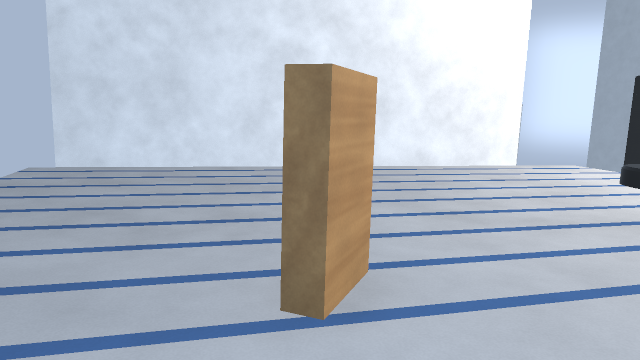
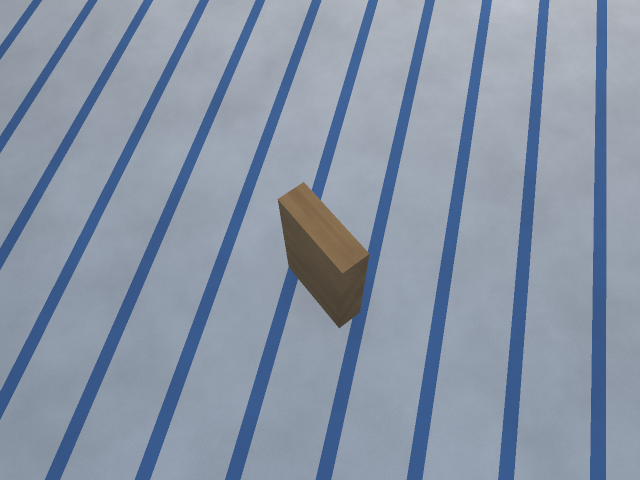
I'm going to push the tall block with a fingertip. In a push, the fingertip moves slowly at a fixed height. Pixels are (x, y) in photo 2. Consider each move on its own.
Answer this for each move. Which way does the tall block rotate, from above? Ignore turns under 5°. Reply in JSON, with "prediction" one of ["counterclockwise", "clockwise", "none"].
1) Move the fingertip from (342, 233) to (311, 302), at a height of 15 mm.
{"prediction": "counterclockwise"}
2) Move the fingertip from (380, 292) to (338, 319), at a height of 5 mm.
{"prediction": "clockwise"}
